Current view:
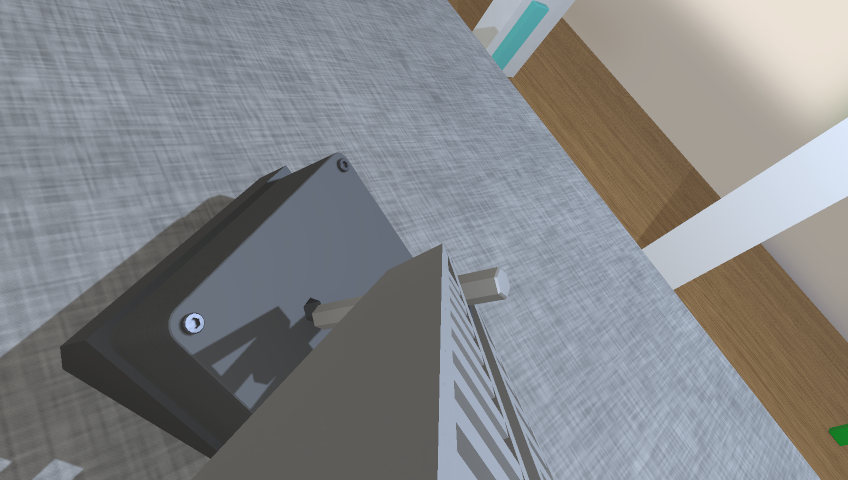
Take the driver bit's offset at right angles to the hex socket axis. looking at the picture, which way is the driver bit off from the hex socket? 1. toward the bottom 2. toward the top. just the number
1

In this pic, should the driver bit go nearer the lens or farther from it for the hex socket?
Nearer

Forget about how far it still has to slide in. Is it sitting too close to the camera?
No

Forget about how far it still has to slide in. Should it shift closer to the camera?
Yes
